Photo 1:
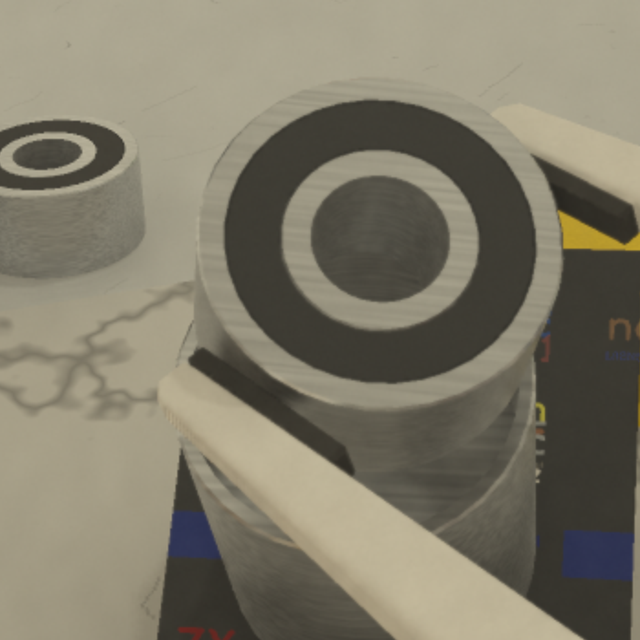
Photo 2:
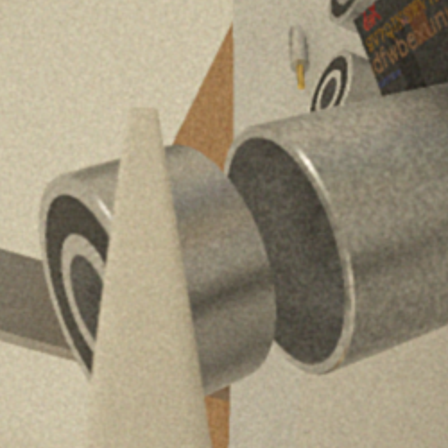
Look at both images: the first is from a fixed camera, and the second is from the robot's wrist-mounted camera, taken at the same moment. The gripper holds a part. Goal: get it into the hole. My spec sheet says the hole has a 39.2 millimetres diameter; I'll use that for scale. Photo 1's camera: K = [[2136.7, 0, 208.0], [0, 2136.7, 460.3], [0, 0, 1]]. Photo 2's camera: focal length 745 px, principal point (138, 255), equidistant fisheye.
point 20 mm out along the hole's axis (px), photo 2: (168, 286)
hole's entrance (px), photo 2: (278, 252)
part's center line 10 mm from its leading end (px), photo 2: (143, 283)
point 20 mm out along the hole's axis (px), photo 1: (337, 304)
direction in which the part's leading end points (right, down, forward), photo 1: [-0.02, 0.34, 0.94]

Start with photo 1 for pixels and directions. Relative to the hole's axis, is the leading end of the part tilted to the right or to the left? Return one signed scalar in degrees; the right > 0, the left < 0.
-8

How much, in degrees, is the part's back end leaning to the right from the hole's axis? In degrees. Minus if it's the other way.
8
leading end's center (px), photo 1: (364, 311)
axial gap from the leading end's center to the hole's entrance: 15 mm

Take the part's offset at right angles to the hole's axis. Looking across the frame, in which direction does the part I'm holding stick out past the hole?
To the right.

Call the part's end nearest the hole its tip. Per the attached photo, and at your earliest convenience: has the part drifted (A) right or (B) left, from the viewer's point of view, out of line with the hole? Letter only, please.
A
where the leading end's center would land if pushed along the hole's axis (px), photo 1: (373, 369)
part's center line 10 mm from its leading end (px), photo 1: (372, 273)

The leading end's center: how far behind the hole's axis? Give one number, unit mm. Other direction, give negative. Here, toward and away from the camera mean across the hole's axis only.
1

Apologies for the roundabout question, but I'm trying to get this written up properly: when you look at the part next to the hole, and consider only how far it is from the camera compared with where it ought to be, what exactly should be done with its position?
Move it closer to the camera
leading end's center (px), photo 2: (198, 264)

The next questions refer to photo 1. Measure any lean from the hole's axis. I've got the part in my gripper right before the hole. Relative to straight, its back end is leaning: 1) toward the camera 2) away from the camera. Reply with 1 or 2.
1

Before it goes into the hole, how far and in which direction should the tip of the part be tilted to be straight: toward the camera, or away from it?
5° toward the camera
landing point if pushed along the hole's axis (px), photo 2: (281, 239)
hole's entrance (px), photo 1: (351, 383)
